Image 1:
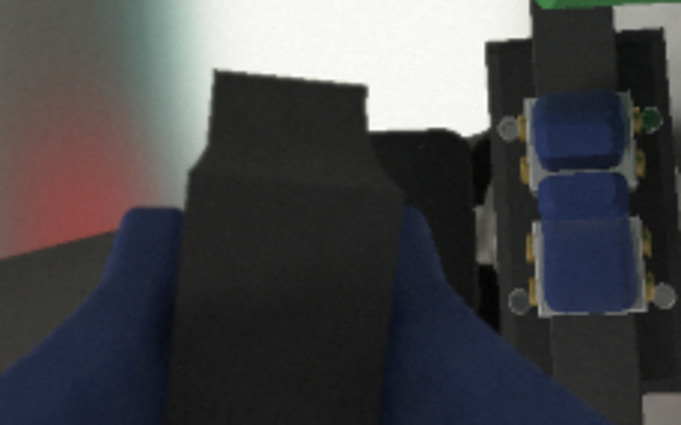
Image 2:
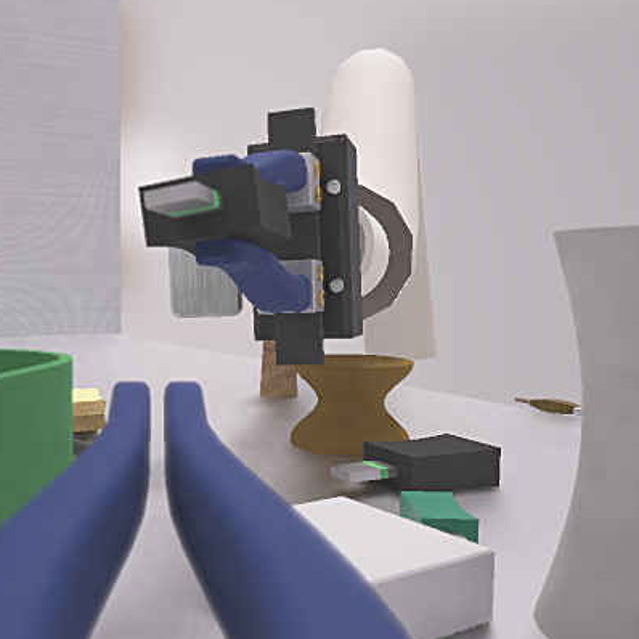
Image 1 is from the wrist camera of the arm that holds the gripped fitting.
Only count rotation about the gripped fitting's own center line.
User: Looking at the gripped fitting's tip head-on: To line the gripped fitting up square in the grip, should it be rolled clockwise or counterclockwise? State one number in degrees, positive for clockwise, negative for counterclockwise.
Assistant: 6

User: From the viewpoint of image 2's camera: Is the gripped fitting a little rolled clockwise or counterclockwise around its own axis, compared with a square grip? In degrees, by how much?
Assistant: 6° counterclockwise

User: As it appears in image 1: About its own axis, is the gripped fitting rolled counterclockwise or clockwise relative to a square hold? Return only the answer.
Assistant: Clockwise
